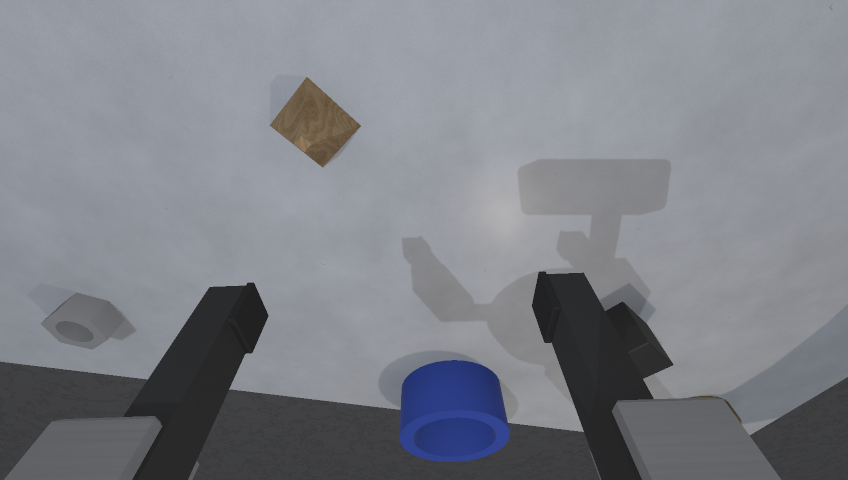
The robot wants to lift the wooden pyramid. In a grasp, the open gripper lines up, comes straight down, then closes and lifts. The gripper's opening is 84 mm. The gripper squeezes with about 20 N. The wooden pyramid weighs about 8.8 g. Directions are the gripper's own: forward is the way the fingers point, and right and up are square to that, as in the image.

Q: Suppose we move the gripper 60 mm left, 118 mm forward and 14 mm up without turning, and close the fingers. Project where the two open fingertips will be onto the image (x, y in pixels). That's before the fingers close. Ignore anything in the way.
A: (222, 128) and (373, 122)

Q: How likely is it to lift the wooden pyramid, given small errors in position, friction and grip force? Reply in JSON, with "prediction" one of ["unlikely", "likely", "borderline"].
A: {"prediction": "borderline"}
